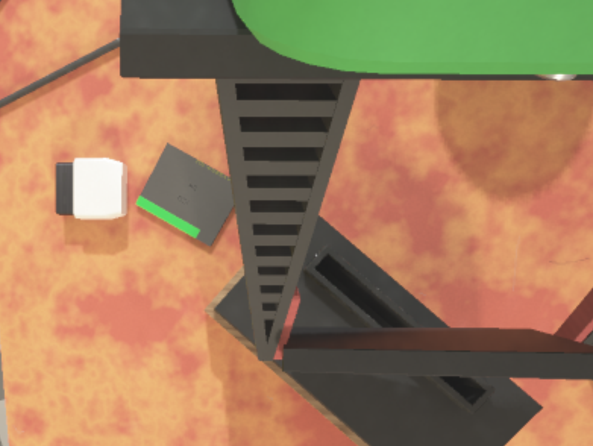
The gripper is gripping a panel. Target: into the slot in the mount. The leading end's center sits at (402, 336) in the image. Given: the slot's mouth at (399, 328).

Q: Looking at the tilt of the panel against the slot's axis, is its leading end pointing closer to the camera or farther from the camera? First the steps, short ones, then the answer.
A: Leading end at (402, 336)
30 mm back along its center line: (423, 352)
If it were straight, that would be at (451, 341)
The difference has a component of 26.2 px closer to the camera
At about 4.8 px/mm, that's 26.2 / 4.8 = 5.5 mm
Its back end leans asin(5.5 / 30) = 11° that way, so its leading end points farther from the camera
Answer: Farther
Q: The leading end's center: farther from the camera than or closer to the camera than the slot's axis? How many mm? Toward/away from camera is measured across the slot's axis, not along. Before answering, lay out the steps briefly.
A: Leading end at (402, 336), slot at (399, 328)
Gap along the axis ≈ 8.2 mm
Pushed straight in, it lands at (392, 335)
Its miss has a component of 6.5 px closer to the camera
Scale that way ≈ 3.65 px/mm
Offset = 6.5 / 3.65 = 1.8 mm
Answer: 1.8 mm closer
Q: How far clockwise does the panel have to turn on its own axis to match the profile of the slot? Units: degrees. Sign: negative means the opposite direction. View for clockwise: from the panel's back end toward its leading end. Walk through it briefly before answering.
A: Across its leading end, its midline runs from (402, 346) to (403, 327)
Matched to the slot, that would run from (395, 343) to (409, 329)
So it's rolled about 42° counterclockwise
Answer: 42
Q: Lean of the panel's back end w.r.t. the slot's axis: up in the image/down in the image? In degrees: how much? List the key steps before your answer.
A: Leading end at (402, 336)
30 mm back along its center line: (423, 352)
If it were straight, that would be at (451, 341)
The difference has a component of 13.5 px down in the image
At about 4.57 px/mm, that's 13.5 / 4.57 = 3.0 mm
Its back end leans asin(3.0 / 30) = 6° that way, so its leading end points up in the image
Answer: 6° down
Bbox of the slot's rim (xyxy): [314, 253, 486, 404]
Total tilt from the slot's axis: 12°
